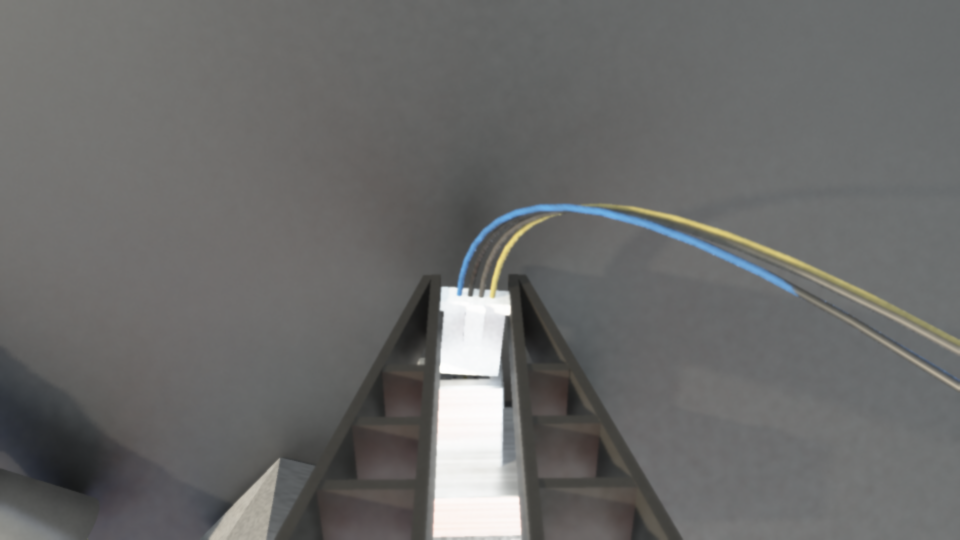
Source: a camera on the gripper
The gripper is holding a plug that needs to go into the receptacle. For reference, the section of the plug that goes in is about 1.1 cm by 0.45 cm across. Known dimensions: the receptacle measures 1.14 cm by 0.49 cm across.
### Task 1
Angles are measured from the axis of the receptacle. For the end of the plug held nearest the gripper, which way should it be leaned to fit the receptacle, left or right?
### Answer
left
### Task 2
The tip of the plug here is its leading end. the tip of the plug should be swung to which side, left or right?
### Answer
right
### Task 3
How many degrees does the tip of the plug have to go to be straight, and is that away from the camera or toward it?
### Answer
2°, away from the camera
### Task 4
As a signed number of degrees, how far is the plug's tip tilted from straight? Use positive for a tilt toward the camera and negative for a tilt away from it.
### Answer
+2°
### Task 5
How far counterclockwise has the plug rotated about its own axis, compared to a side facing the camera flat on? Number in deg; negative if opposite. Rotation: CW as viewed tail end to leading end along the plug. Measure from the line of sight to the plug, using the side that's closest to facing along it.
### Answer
3
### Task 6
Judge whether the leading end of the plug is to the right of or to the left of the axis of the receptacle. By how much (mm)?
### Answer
Right, 1.7 mm
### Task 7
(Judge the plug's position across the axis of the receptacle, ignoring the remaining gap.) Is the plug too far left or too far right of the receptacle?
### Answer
right
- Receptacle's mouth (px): (459, 371)
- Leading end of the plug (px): (468, 368)
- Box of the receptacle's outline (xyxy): [429, 363, 490, 380]
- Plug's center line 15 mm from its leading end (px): (475, 300)
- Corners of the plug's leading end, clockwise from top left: (439, 359), (497, 363), (497, 377), (439, 373)
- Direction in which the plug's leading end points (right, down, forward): [-0.08, 0.87, 0.49]
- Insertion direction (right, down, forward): [0.01, 0.86, 0.51]
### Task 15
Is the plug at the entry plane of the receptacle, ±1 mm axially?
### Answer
Yes
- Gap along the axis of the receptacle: 0.7 mm
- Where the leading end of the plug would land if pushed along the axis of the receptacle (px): (468, 371)
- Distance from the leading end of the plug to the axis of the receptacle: 1.7 mm
